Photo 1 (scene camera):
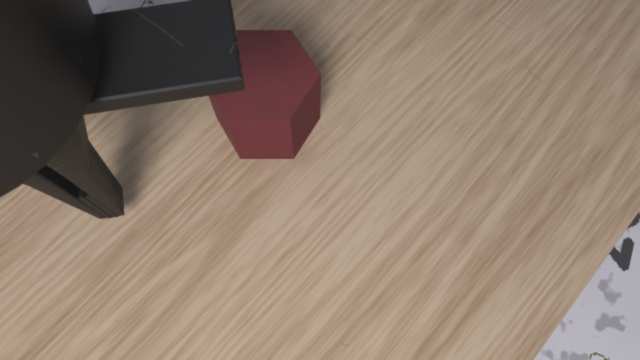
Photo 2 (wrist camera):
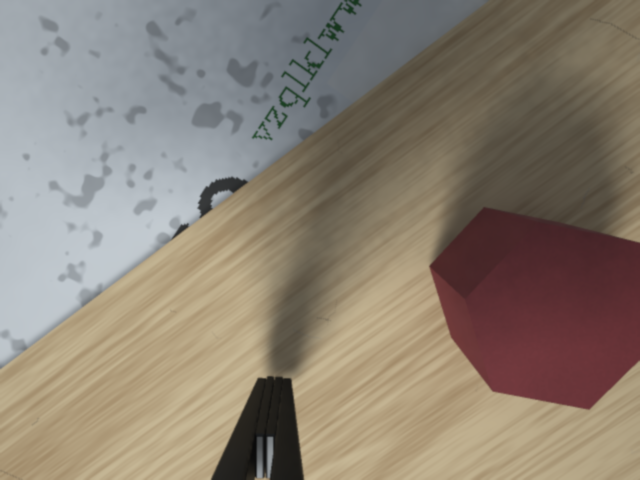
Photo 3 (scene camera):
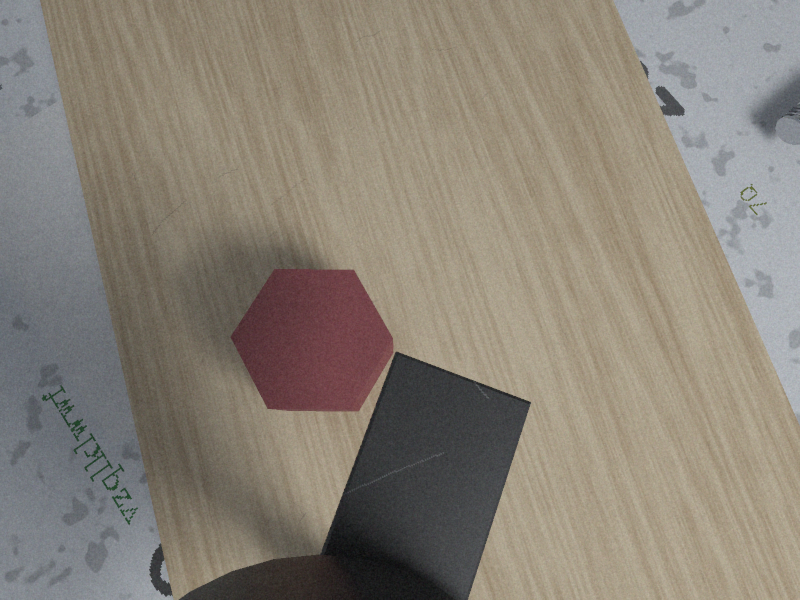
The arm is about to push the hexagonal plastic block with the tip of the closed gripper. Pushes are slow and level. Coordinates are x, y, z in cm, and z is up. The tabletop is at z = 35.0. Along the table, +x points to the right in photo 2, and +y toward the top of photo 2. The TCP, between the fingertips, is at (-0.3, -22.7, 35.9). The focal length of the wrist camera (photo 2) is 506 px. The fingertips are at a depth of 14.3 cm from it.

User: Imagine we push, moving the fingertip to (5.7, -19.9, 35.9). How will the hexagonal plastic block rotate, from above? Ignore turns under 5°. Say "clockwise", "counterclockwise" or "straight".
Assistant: straight

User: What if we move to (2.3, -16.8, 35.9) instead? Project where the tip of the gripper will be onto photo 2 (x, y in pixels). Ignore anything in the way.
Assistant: (371, 183)

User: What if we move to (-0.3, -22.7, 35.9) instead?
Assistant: (274, 394)
